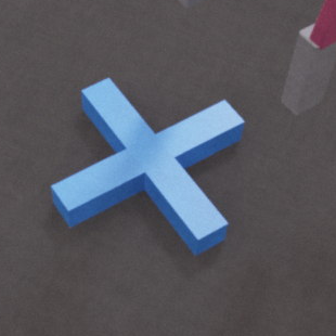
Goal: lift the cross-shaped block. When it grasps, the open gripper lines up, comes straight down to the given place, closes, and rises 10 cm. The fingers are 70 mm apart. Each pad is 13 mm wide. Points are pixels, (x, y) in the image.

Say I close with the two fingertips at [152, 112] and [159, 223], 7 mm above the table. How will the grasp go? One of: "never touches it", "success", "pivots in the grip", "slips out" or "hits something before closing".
success
